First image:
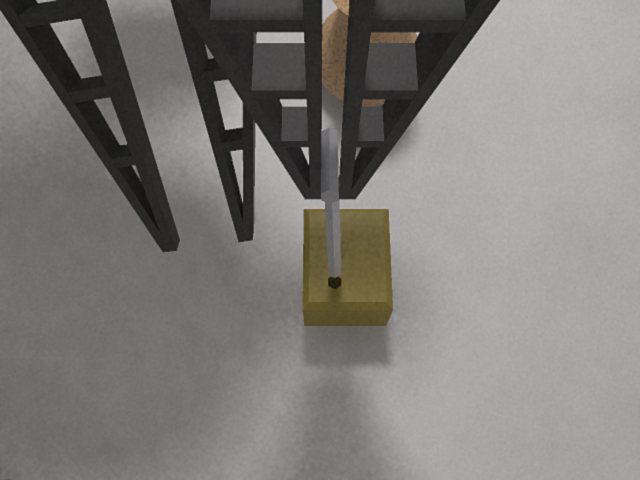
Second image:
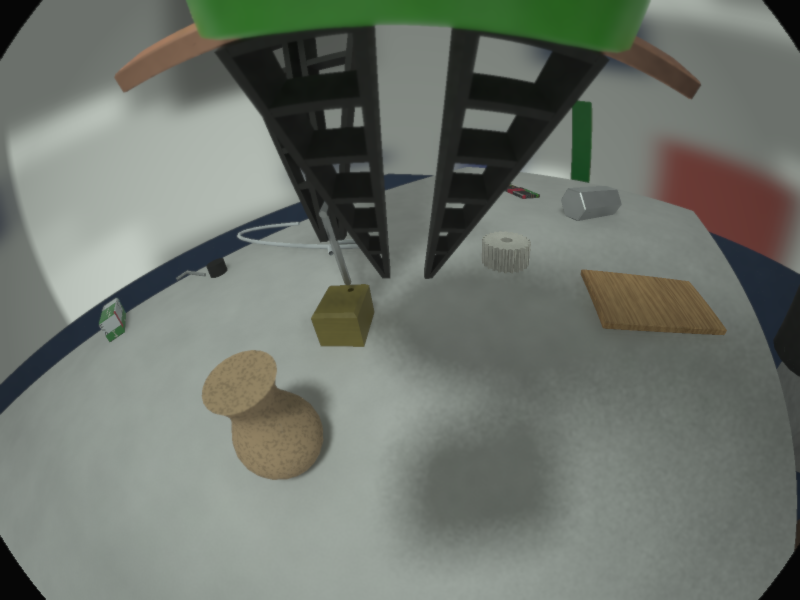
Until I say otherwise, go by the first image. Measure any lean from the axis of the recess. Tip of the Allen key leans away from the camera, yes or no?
No
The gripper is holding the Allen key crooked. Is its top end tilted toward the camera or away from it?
away
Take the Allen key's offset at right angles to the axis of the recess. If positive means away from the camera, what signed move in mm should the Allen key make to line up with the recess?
-1 mm
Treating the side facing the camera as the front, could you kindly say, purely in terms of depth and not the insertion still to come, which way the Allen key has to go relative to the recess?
Toward the front
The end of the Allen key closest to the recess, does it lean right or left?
It leans right.
